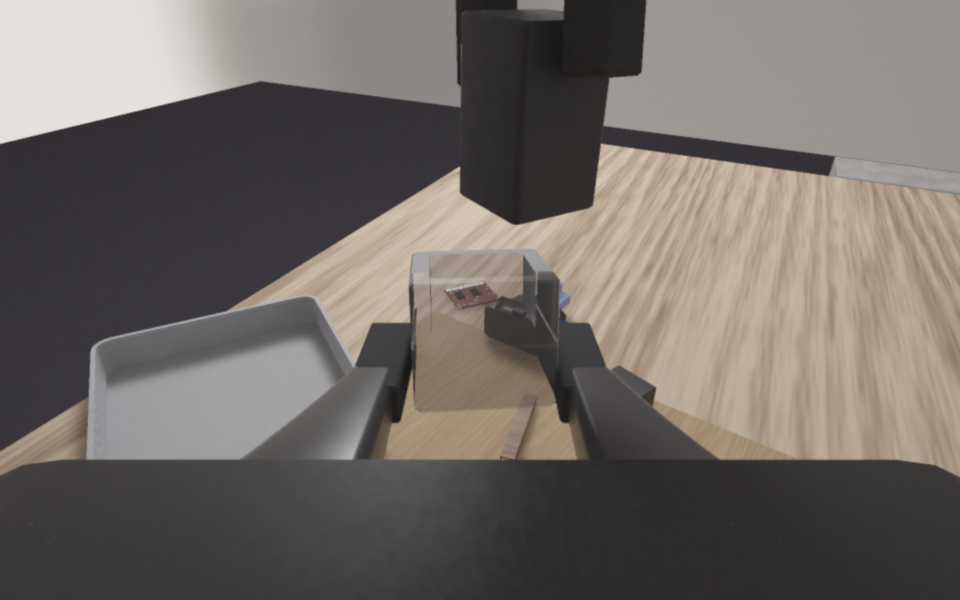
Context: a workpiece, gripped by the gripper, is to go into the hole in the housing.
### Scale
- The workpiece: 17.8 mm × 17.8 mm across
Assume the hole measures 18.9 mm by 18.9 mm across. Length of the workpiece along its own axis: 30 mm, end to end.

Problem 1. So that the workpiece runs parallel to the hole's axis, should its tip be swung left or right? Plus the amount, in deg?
Right, 3°
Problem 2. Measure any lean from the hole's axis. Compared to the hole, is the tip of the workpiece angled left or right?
Left.
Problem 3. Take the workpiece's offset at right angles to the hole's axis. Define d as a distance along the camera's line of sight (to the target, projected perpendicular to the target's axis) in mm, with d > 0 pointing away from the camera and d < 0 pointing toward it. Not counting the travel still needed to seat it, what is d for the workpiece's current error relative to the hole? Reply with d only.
-2.5
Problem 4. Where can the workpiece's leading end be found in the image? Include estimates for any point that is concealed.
(525, 201)
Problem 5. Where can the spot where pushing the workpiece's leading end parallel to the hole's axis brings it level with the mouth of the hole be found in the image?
(524, 267)
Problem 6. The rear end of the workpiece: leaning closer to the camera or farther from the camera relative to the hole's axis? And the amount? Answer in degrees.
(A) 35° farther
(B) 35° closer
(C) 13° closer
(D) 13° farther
C
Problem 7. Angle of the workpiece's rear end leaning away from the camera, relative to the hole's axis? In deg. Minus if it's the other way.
-13
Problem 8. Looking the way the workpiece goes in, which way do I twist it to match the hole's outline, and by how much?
Clockwise, 28°
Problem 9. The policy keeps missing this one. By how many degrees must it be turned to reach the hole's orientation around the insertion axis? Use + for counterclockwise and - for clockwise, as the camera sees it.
-28°
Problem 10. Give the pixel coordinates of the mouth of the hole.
(479, 264)
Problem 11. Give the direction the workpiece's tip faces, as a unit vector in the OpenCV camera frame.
[-0.03, 0.87, 0.50]
